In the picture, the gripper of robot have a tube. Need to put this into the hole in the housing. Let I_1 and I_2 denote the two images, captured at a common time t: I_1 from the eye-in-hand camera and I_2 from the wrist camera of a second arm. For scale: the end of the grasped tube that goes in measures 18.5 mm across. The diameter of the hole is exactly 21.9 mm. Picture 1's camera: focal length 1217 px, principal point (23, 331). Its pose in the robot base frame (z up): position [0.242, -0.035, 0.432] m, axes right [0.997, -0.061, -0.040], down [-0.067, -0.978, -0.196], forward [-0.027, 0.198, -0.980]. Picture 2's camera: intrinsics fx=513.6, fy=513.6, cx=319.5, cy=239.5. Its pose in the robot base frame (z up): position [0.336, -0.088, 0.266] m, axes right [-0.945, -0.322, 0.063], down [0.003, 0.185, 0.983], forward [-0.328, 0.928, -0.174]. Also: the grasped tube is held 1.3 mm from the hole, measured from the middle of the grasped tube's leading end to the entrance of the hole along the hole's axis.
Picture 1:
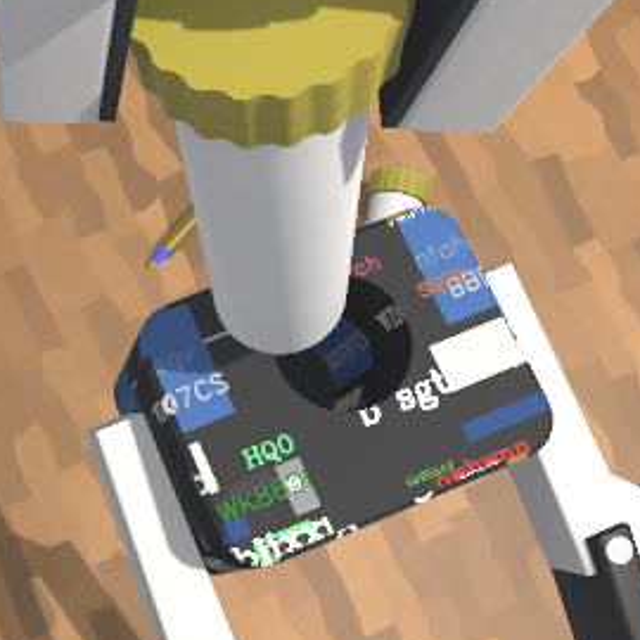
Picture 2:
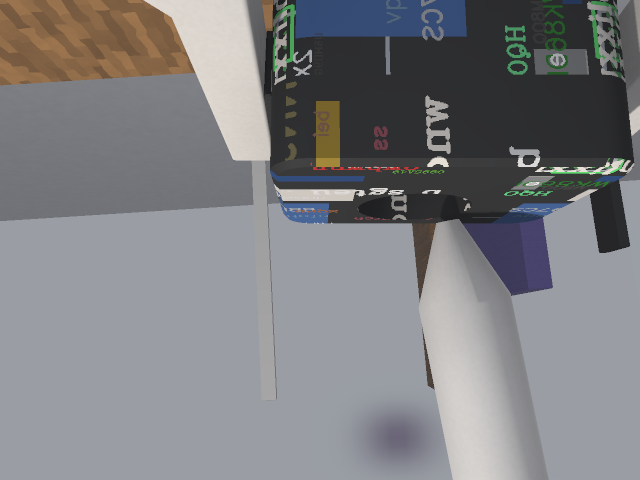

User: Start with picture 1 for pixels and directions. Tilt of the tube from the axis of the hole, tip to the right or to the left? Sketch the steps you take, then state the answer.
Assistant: Tip at (280, 323)
50 mm back along its center line: (275, 204)
If it were straight, that would be at (377, 222)
The difference has a component of 98.0 px to the left
At about 8.63 px/mm, that's 98.0 / 8.63 = 11.4 mm
Its rear end leans asin(11.4 / 50) = 13° that way, so its tip points to the right
So: Right
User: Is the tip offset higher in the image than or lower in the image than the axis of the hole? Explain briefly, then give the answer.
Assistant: Tip at (280, 323), hole at (342, 342)
Gap along the axis ≈ 1.3 mm
Pushed straight in, it lands at (278, 325)
Its miss has a component of 16.9 px toward the top of the picture
Scale that way ≈ 6.27 px/mm
Offset = 16.9 / 6.27 = 2.7 mm
So: Higher
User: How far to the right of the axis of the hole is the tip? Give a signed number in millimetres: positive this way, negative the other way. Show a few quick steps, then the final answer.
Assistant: Tip at (280, 323), hole at (342, 342)
Gap along the axis ≈ 1.3 mm
Pushed straight in, it lands at (278, 325)
Its miss has a component of 62.5 px to the left
Scale that way ≈ 6.4 px/mm
Offset = 62.5 / 6.4 = 9.8 mm
So: -9.8
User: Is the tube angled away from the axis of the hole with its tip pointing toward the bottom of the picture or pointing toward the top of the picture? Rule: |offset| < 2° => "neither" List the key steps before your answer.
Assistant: Tip at (280, 323)
50 mm back along its center line: (275, 204)
If it were straight, that would be at (377, 222)
The difference has a component of 21.4 px toward the top of the picture
At about 8.26 px/mm, that's 21.4 / 8.26 = 2.6 mm
Its rear end leans asin(2.6 / 50) = 3° that way, so its tip points toward the bottom of the picture
So: Down
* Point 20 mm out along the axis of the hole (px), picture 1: (381, 311)
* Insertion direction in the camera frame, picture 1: [-0.02, 0.22, 0.97]
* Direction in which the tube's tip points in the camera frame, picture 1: [0.21, 0.27, 0.94]
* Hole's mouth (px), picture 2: (413, 208)
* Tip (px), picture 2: (447, 221)
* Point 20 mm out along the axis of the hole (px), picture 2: (417, 311)
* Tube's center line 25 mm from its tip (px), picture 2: (471, 340)
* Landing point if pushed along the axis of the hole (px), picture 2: (447, 214)
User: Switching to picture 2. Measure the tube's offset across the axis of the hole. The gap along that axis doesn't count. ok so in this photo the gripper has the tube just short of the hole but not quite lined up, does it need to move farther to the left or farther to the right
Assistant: farther to the left
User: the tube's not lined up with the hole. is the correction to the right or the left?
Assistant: to the left
